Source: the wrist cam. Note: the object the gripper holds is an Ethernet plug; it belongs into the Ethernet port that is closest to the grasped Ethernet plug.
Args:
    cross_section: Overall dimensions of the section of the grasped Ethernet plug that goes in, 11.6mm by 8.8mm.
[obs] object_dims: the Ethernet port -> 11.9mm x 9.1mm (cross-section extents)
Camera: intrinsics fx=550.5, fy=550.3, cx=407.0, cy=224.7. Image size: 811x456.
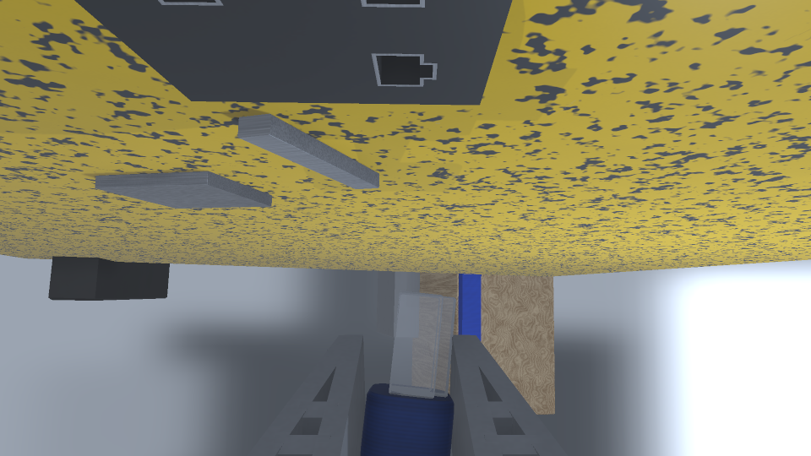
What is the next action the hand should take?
Swing the Ethernet plug's back end 5° to the right and 2° further from the camera, pivoting on its tip. Shift the Ethernet plug 0.0043 m to the left. Then push it straight in.
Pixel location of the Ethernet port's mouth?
(399, 71)
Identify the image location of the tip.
(420, 294)
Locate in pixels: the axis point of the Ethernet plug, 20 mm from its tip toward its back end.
(407, 425)
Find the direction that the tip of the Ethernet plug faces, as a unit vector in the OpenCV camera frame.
[0.10, -0.98, 0.17]
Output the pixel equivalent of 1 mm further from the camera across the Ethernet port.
2.4
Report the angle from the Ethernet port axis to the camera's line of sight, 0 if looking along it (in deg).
67°
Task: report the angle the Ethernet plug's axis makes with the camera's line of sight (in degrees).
87°
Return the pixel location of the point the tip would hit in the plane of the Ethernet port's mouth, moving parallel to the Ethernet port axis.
(424, 71)
